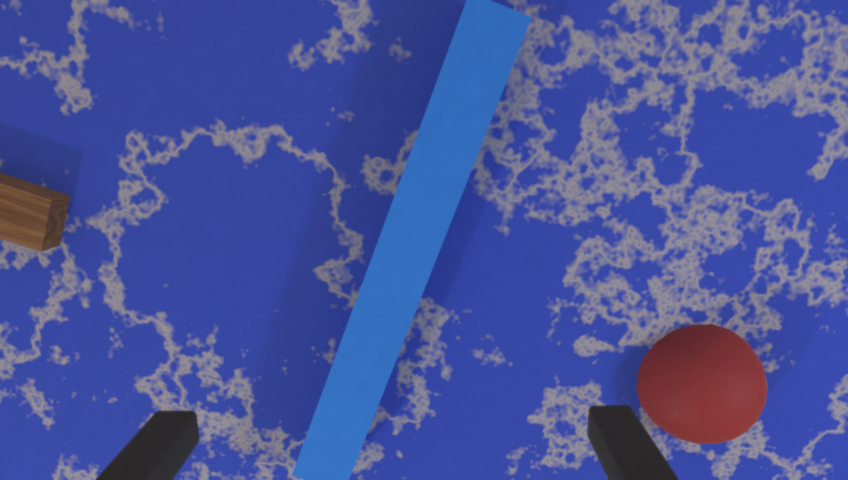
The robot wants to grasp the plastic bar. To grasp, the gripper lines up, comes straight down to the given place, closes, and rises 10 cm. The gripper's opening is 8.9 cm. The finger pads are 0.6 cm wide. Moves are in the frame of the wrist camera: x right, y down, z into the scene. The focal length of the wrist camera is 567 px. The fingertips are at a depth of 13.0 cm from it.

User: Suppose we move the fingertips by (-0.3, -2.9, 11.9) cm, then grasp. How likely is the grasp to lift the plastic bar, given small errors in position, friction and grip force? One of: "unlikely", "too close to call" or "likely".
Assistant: unlikely
